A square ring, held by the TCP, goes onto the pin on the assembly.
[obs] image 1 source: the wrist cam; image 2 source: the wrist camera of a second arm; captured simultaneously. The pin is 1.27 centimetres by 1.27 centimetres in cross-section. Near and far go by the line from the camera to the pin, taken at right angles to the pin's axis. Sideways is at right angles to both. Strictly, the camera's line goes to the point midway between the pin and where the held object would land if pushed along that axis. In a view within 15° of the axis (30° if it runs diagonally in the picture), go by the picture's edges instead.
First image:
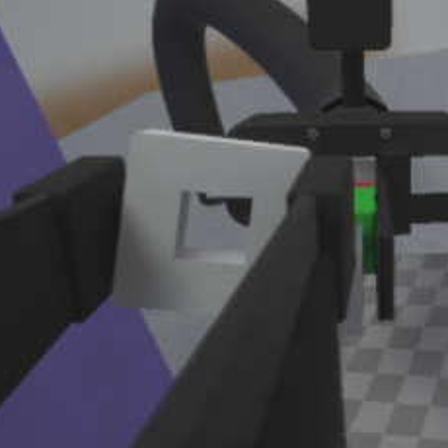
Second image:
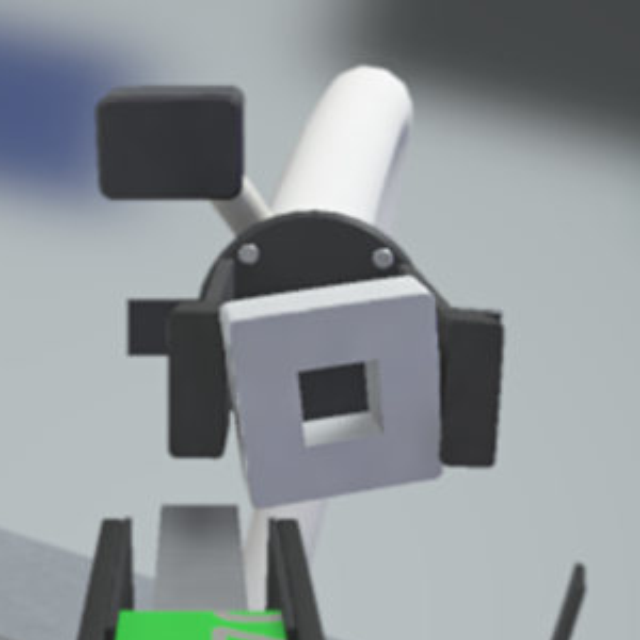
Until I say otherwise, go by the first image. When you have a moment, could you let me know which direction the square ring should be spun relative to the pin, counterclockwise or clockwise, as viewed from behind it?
Counterclockwise

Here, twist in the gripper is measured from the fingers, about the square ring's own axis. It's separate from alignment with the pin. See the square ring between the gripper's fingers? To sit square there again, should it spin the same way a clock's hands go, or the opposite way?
It should spin the opposite way to a clock's hands, by 8°.

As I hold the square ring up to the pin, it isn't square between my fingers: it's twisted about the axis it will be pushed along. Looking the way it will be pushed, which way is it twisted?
Clockwise

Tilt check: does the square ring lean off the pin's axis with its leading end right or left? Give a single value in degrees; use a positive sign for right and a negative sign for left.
-3

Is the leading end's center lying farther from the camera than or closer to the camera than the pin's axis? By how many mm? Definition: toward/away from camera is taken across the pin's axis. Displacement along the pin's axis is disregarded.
closer, 12.4 mm

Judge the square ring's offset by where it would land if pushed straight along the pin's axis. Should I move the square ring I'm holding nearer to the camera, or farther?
I should move it farther.

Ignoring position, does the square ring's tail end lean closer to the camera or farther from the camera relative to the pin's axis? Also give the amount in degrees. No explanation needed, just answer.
closer, 7 degrees

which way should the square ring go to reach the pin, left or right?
right

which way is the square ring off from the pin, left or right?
left
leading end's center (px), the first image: (220, 218)
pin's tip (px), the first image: (334, 310)
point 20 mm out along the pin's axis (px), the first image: (328, 356)
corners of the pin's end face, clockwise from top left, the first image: (304, 284), (361, 282), (362, 335), (306, 337)
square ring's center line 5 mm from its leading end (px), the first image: (217, 222)
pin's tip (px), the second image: (199, 540)
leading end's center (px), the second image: (341, 403)
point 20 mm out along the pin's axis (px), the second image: (199, 497)
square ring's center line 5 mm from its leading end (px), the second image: (334, 392)
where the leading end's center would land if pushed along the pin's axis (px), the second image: (344, 409)
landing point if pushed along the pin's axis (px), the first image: (224, 213)
